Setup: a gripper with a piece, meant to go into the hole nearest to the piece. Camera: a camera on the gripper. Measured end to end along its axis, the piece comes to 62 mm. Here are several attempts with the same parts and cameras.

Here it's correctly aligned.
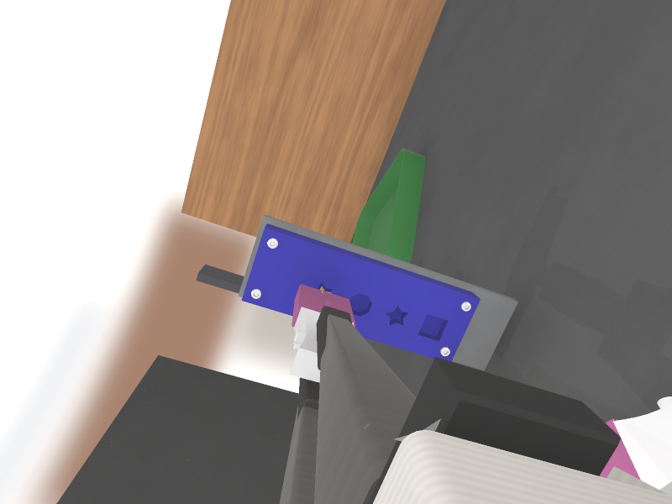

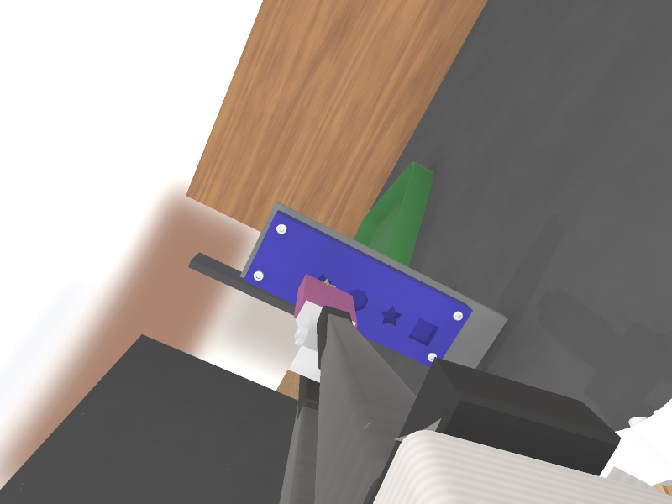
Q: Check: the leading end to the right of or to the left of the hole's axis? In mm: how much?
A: 2 mm right
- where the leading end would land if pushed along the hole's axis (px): (325, 280)
